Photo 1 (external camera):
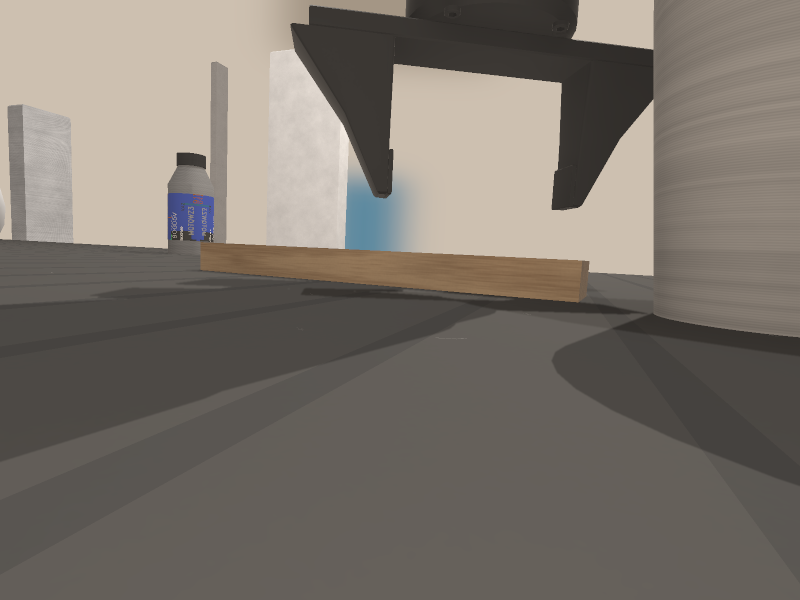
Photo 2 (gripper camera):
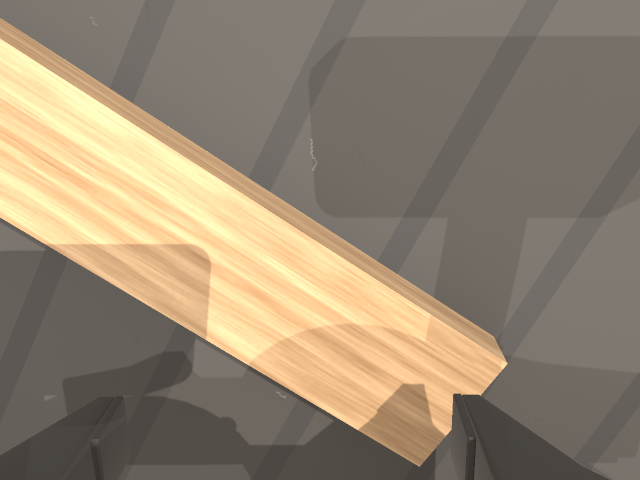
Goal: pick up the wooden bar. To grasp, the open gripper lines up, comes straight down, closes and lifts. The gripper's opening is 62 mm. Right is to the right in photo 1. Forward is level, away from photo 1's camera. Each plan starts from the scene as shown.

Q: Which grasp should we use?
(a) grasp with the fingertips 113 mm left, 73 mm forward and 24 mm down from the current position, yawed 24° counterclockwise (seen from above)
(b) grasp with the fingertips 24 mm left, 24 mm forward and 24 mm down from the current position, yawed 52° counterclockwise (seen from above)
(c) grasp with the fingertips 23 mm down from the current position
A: (b)

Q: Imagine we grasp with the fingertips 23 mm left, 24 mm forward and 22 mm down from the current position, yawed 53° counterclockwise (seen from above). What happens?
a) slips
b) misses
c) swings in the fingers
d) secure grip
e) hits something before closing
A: d

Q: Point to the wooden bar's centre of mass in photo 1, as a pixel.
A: (371, 266)

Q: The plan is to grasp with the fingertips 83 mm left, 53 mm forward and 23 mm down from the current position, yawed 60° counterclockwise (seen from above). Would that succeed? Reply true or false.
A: true

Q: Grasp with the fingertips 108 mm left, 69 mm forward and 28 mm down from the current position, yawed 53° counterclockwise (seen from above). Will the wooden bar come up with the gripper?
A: Yes.

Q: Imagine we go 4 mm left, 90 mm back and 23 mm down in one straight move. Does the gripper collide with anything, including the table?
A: Yes.

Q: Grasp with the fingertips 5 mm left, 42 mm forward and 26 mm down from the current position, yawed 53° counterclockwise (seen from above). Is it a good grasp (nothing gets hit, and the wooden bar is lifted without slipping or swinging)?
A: No.

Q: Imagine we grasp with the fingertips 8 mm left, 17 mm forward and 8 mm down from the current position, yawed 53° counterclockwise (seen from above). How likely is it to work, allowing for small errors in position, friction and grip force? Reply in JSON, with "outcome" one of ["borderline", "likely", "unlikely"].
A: {"outcome": "unlikely"}

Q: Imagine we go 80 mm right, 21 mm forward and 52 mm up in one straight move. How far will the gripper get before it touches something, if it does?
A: All the way

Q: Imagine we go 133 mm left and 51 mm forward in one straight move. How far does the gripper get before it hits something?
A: All the way
